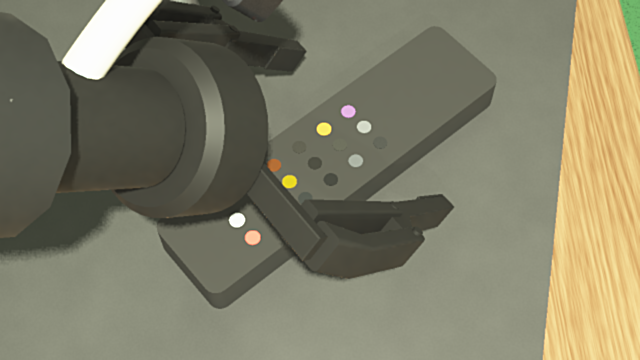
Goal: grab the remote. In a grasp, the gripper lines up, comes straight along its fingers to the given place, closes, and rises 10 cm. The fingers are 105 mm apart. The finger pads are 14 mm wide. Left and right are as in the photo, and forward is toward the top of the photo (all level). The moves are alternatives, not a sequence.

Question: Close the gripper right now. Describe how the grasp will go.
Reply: It's held firmly, and lifts cleanly.

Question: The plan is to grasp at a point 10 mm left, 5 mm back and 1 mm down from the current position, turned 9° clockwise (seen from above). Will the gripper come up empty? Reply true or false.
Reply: false

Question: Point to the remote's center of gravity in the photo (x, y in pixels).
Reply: (333, 159)

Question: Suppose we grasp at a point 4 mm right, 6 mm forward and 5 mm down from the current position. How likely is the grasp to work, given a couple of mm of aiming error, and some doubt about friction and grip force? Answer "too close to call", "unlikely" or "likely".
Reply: likely

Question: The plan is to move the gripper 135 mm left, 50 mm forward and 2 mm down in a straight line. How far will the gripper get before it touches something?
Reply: About 34 mm

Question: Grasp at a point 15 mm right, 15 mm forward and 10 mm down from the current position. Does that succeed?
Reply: Yes.

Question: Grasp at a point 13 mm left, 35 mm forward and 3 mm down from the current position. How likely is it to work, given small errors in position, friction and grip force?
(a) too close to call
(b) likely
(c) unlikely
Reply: c

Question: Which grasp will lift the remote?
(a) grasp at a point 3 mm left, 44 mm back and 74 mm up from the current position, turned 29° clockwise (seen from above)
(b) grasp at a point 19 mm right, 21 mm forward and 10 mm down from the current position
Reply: (b)

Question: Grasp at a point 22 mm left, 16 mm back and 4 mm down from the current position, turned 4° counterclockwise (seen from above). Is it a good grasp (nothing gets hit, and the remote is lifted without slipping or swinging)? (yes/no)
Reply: yes
